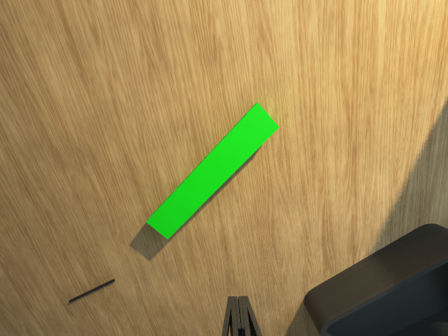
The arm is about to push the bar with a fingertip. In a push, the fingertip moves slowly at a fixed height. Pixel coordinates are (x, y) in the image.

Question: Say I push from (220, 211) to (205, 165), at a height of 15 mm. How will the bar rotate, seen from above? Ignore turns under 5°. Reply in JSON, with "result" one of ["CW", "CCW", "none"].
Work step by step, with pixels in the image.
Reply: In the image, it goes mostly up.
The center of mass is at (208, 175).
The push's line passes through the center of mass.
Pushing up, through the center of mass, slides it with almost no turn.
Answer: {"result": "none"}
